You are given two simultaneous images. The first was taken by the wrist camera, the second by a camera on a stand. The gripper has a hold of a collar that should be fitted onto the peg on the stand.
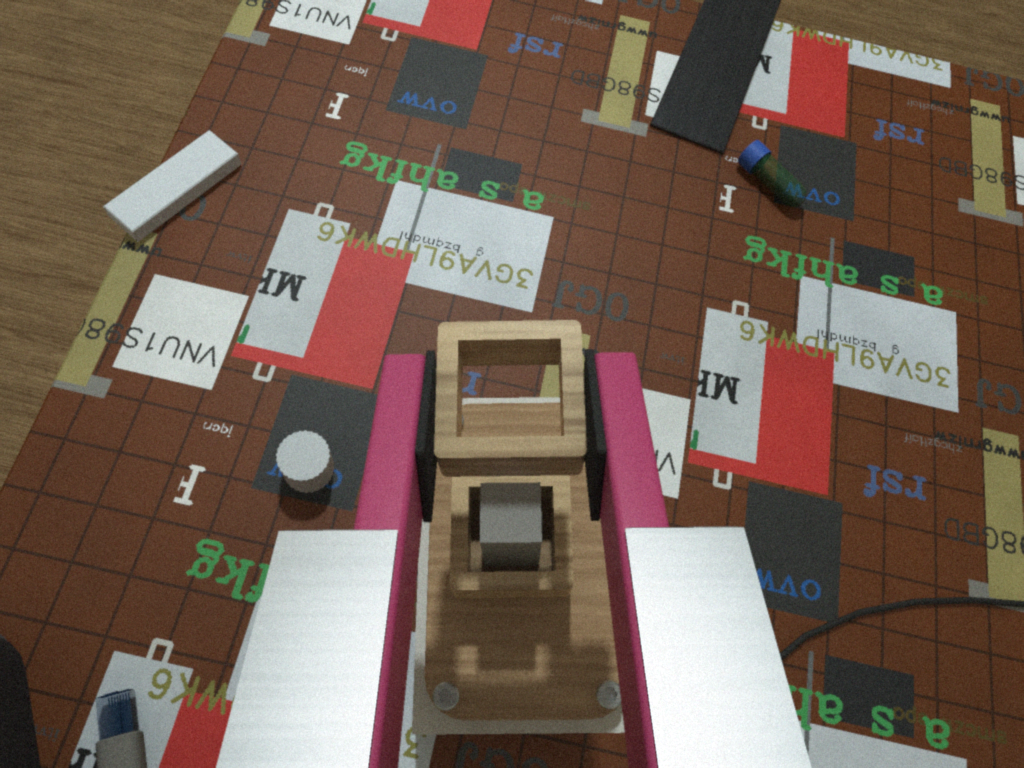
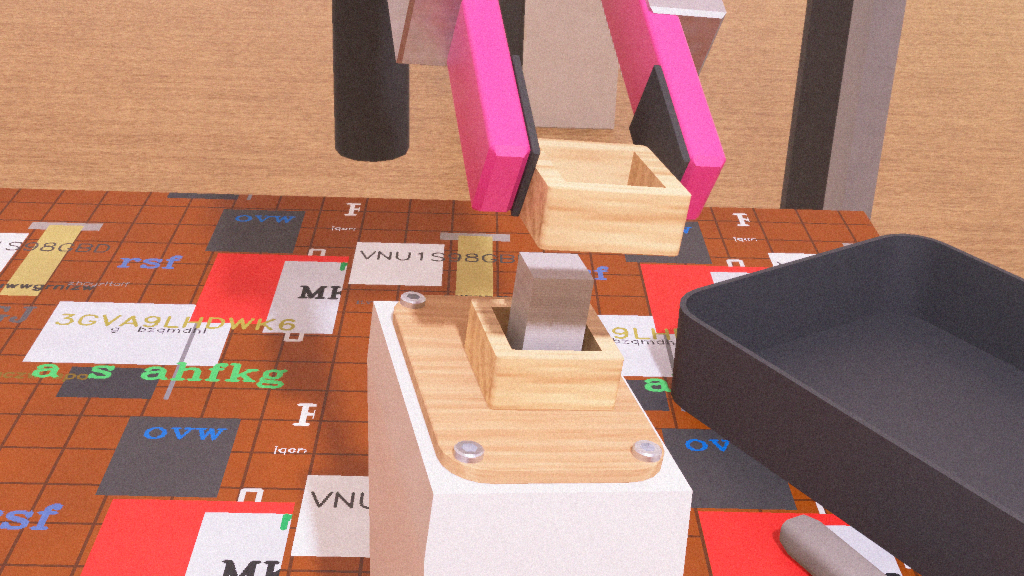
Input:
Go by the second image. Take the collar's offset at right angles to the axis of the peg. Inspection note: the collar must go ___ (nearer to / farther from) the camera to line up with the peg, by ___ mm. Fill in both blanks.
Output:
Farther from, 17.1 mm
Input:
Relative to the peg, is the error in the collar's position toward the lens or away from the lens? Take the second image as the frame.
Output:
Toward the lens
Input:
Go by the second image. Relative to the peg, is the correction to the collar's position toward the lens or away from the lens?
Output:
Away from the lens
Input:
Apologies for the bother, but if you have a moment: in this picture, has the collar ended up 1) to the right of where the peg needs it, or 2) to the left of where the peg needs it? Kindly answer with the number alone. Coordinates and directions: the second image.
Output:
1
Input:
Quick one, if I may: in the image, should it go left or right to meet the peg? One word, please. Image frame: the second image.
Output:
left
